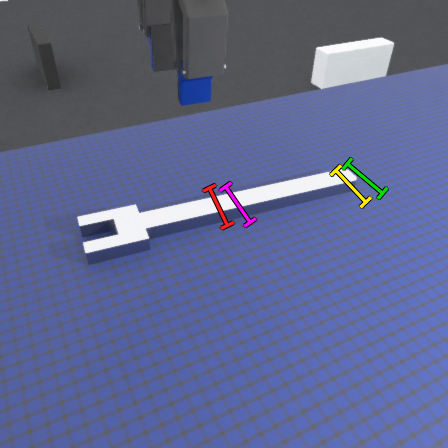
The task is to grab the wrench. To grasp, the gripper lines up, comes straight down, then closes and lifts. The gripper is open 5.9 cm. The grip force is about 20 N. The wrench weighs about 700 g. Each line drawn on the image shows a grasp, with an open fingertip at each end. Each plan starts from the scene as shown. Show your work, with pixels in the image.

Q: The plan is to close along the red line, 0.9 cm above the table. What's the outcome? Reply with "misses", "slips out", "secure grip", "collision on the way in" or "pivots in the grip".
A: Open fingertips: (209, 188) and (227, 225)
Way in: clear.
The fingers overlap it by 0.4 cm from their tips.
Width at the pads: 2.3 cm
Once gripped, the pads press on it head-on.
Weight: about 700 g
Center of mass: (217, 209), 0.1 cm horizontally from the middle of where it's gripped
The pads can hold that.
Answer: secure grip

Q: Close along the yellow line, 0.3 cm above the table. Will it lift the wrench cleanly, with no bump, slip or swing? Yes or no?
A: Open fingertips: (335, 170) and (365, 202)
Way in: clear.
The fingers overlap it by 1.0 cm from their tips.
Width at the pads: 2.2 cm
Once gripped, the pads press on it head-on.
Weight: about 700 g
Center of mass: (217, 209), 14.1 cm horizontally from the middle of where it's gripped
That's more twist than the pads can resist.
Answer: No

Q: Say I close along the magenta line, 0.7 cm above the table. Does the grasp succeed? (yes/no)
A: Open fingertips: (225, 186) and (250, 222)
Way in: clear.
The fingers overlap it by 0.6 cm from their tips.
Width at the pads: 2.1 cm
Once gripped, the pads press on it head-on.
Weight: about 700 g
Center of mass: (217, 209), 2.0 cm horizontally from the middle of where it's gripped
The pads can hold that.
Answer: yes
